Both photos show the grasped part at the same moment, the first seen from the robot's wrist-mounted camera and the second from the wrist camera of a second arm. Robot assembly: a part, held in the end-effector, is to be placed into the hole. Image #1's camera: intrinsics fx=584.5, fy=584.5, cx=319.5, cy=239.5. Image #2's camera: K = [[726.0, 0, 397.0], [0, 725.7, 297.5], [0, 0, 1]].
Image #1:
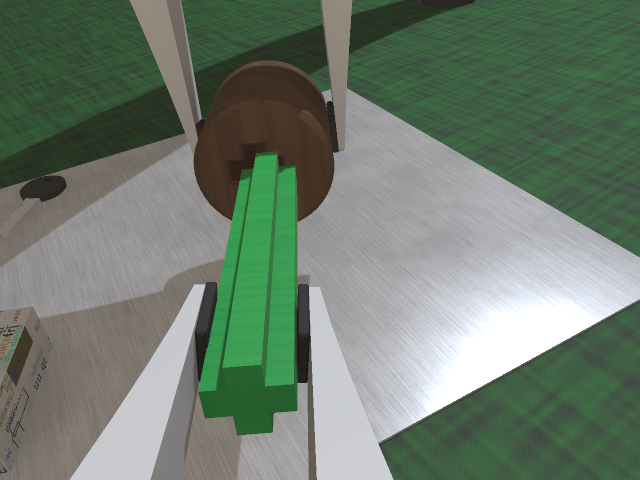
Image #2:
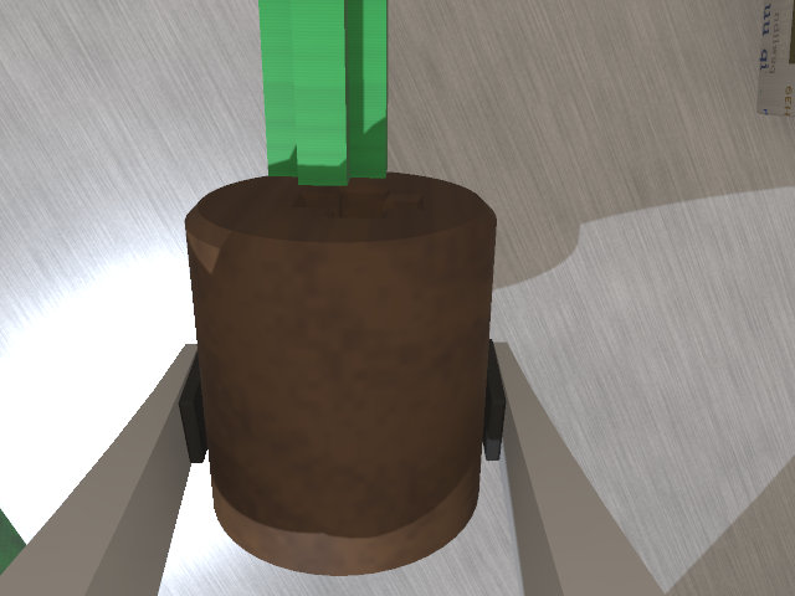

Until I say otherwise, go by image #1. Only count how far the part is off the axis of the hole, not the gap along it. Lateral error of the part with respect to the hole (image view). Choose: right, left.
Right
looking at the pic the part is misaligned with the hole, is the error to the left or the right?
to the right
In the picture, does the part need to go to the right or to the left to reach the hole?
It needs to go to the left.
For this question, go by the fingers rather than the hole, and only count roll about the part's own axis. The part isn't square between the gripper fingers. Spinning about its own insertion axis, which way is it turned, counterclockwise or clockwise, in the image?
counterclockwise
